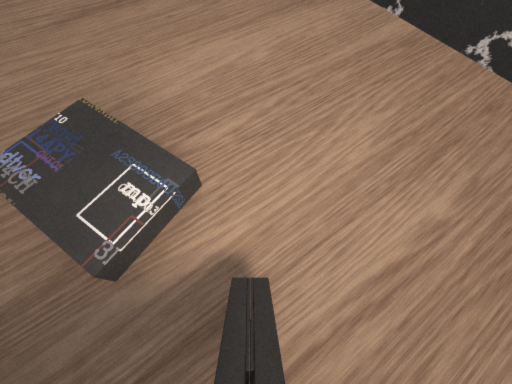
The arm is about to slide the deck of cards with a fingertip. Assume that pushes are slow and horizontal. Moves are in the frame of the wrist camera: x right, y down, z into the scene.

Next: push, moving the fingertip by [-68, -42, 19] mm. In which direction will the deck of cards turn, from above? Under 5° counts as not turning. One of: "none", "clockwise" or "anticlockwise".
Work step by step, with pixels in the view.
The push goes from [250, 291] to [119, 193].
In the view, it goes mostly left.
The center of mass is at [97, 178].
The push's line passes through the center of mass.
Pushing left, through the center of mass, slides it with almost no turn.
Answer: none
